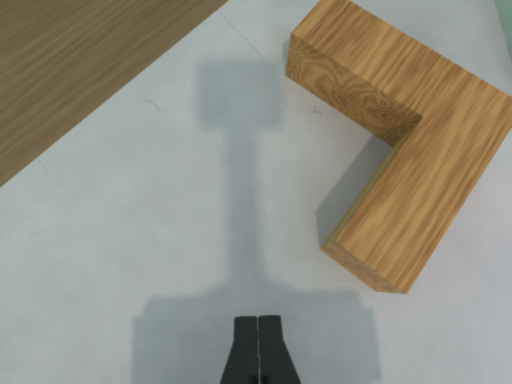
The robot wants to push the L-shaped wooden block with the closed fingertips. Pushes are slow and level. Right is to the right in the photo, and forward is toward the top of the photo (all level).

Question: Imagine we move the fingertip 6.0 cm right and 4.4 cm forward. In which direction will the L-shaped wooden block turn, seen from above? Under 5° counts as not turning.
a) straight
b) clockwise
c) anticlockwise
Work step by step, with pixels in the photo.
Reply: The push goes from [257, 322] to [404, 207].
In the photo, it goes mostly right.
The center of mass is at [392, 132].
The push's line passes below the center of mass.
Pushing right, below the center of mass, turns it counterclockwise.
Answer: c
